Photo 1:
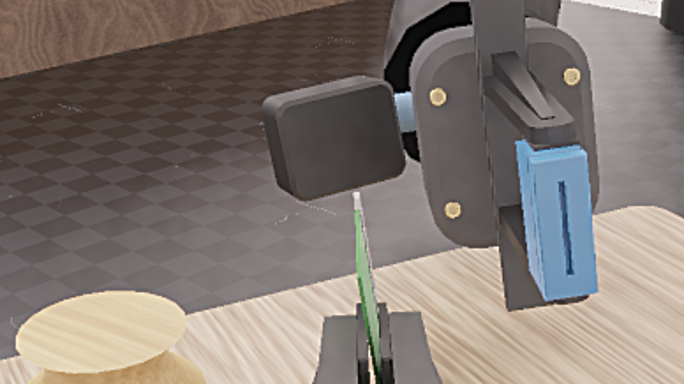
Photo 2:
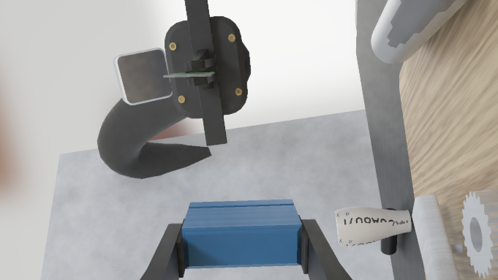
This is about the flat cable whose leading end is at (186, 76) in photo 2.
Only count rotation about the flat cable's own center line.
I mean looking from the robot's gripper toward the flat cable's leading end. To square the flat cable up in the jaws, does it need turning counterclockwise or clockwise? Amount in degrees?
clockwise, 6°

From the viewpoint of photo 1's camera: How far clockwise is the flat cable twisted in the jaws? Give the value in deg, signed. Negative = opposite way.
-6

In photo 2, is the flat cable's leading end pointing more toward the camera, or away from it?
toward
